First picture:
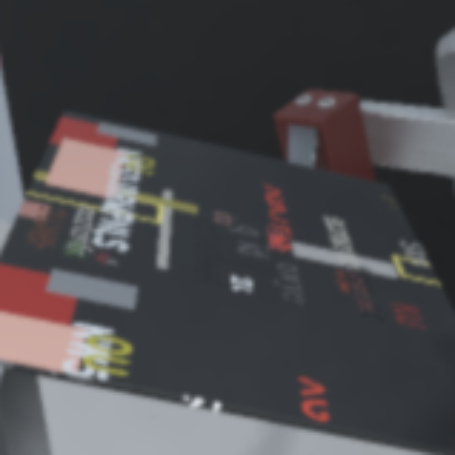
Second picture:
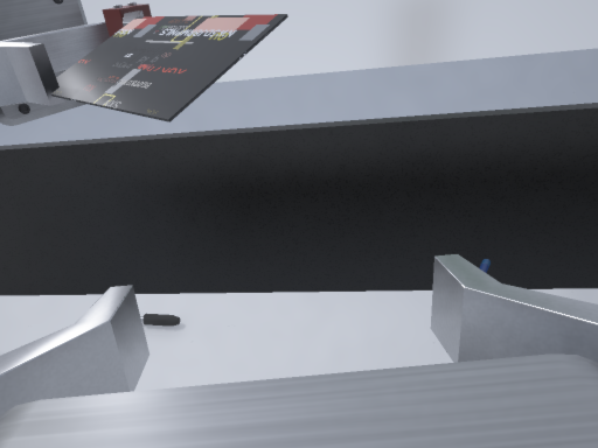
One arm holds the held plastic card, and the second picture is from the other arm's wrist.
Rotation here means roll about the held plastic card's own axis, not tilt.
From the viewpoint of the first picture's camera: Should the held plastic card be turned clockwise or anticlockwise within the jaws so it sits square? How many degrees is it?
anticlockwise, 19 deg
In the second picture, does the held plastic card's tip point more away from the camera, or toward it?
toward
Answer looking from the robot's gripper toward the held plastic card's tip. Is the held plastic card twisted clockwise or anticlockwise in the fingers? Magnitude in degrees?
clockwise, 19 deg
